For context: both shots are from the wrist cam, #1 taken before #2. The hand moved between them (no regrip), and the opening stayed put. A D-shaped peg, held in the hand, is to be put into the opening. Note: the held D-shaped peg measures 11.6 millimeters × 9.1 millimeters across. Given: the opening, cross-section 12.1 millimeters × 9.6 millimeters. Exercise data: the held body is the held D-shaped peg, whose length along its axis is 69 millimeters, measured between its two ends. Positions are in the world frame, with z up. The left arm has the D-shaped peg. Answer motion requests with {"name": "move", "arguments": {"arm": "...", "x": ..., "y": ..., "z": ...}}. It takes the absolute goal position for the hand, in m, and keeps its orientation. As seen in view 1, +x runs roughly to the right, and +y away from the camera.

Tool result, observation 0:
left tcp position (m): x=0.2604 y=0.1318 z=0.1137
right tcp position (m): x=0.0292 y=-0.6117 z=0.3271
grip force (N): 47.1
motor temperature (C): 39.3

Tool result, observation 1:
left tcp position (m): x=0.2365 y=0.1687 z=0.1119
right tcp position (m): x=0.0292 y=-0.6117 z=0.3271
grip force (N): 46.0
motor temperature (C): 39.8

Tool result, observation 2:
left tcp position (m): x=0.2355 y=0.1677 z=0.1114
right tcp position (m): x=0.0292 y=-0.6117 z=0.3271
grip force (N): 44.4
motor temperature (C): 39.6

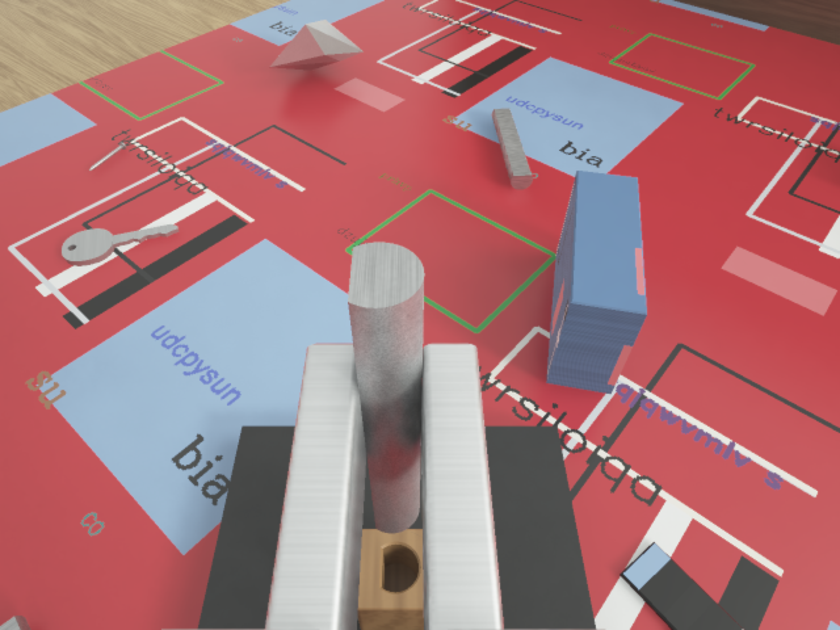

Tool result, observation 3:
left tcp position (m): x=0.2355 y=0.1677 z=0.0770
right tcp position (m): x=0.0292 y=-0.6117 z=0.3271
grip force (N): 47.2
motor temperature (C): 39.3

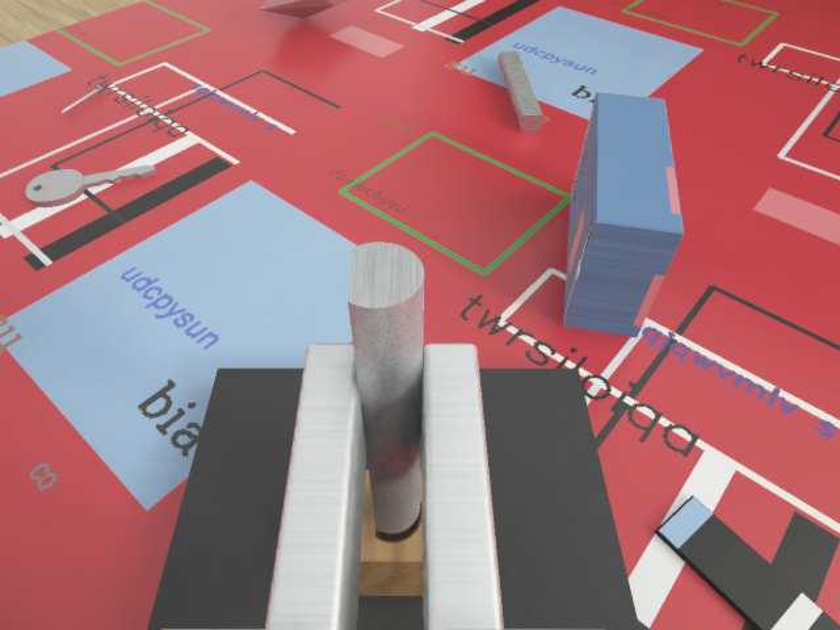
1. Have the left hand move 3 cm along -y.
{"name": "move", "arguments": {"arm": "left", "x": 0.2355, "y": 0.1377, "z": 0.0770}}
